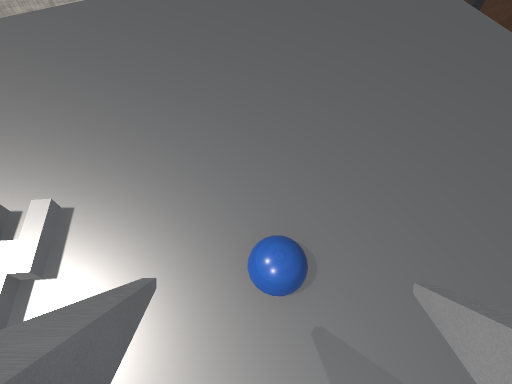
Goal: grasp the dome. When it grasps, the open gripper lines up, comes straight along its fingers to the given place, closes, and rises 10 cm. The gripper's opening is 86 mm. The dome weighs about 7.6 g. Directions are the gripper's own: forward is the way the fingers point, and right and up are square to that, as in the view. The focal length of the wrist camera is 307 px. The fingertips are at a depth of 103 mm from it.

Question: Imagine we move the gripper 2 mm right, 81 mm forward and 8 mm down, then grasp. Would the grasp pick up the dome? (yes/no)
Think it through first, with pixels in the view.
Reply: Open fingertips: [204, 235] and [348, 238]
Their height above the table: 11 mm
Way in: clear.
The fingers overlap it by 10 mm from their tips.
They meet a corner or a slope.
That's too steep for friction to hold.
Answer: no

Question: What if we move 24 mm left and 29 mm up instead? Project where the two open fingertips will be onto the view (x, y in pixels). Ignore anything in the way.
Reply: [77, 195] and [346, 200]

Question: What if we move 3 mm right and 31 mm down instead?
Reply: [168, 366] and [413, 371]
